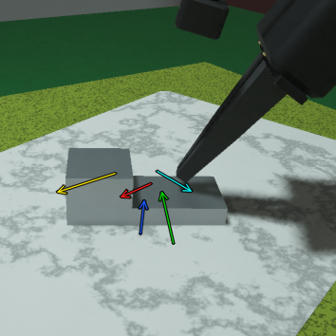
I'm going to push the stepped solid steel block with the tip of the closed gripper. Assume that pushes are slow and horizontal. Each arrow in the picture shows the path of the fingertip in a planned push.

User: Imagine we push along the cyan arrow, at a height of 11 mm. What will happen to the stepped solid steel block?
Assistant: It slides, and turns clockwise by about 20° (seen from above).
